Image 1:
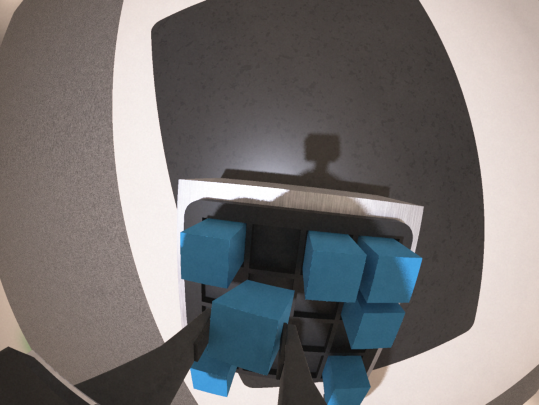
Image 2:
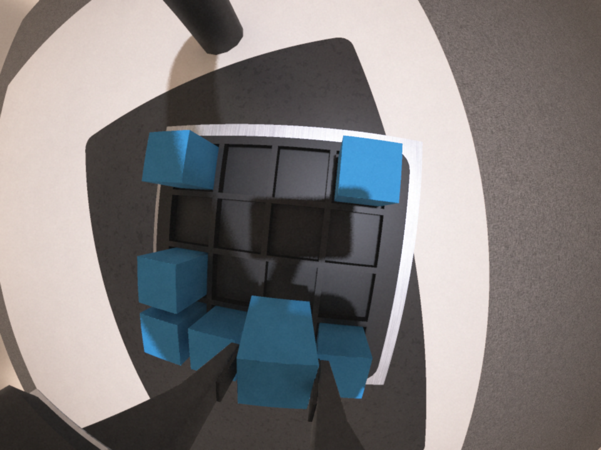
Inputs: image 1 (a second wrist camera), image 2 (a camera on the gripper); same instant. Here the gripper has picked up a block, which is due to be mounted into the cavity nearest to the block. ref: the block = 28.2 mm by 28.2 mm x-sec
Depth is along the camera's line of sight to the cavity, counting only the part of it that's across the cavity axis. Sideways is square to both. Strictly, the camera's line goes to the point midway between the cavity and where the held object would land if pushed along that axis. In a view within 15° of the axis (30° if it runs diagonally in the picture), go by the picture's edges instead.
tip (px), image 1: (266, 307)
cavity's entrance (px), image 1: (269, 295)
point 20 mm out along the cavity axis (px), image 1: (265, 310)
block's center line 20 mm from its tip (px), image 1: (256, 320)
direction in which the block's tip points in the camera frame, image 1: [0.23, 0.10, 0.97]
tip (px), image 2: (277, 321)
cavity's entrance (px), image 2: (289, 289)
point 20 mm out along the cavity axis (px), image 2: (283, 300)
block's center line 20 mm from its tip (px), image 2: (276, 347)
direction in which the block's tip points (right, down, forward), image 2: [-0.05, -0.26, 0.96]
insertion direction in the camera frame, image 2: [0.09, -0.05, 0.99]
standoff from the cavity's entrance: 29 mm
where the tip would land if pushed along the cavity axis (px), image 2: (286, 302)
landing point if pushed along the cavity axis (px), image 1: (271, 285)

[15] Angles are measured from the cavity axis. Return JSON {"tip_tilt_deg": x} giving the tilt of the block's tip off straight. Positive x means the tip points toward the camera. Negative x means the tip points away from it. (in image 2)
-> {"tip_tilt_deg": 8}

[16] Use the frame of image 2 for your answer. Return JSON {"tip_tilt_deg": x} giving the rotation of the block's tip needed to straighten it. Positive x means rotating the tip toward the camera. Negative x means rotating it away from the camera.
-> {"tip_tilt_deg": -8}

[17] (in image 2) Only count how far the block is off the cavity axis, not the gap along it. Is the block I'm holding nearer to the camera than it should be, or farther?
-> It's farther than it should be.

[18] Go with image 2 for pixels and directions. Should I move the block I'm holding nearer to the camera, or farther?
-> I should move it nearer.

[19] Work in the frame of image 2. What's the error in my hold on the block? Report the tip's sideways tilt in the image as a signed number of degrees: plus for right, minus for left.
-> -12°

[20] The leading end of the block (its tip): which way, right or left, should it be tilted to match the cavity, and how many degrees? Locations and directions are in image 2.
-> Right, 12°

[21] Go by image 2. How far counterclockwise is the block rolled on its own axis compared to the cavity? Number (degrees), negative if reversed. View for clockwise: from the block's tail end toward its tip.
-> -2

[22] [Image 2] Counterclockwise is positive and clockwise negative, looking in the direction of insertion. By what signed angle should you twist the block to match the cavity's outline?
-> +2°

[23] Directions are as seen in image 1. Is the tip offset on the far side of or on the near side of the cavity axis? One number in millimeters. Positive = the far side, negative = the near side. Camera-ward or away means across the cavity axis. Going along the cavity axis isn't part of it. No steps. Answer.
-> -9

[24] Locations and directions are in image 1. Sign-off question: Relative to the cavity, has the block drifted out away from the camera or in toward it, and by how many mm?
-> In toward the camera, 9 mm
